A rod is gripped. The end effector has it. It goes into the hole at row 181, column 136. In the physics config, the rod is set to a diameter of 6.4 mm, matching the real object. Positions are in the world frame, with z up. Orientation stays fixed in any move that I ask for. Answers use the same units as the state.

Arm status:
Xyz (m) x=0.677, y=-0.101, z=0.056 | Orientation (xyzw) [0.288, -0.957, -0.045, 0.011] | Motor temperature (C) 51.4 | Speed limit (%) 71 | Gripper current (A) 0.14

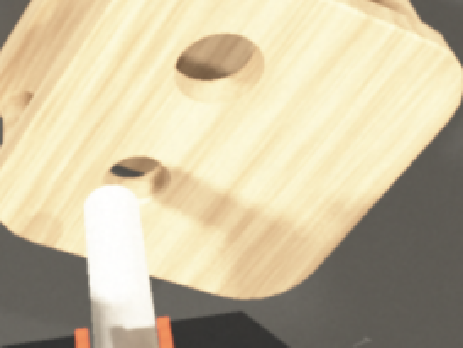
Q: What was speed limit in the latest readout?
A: 71%

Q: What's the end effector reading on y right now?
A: -0.101
